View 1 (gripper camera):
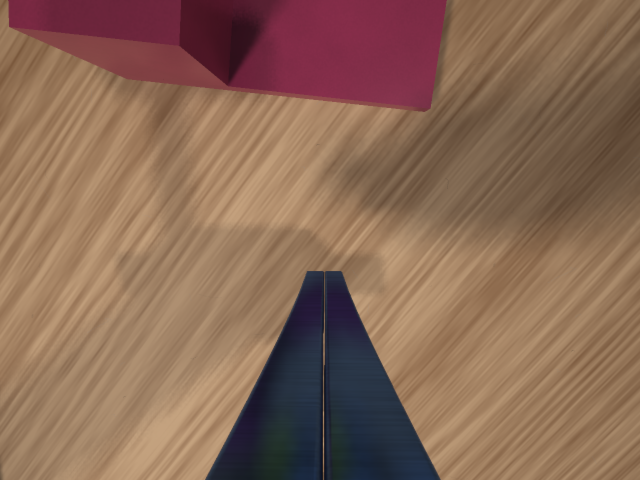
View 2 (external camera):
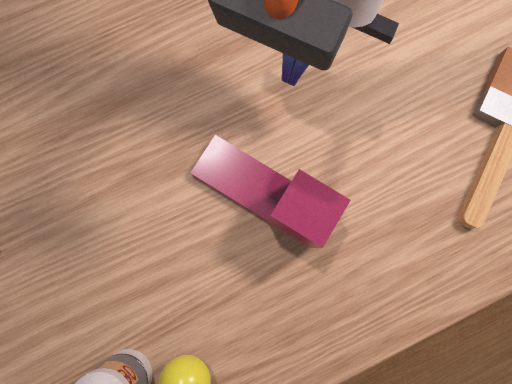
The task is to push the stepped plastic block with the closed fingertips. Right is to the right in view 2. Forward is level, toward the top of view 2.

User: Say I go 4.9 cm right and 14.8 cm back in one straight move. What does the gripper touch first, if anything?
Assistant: The stepped plastic block
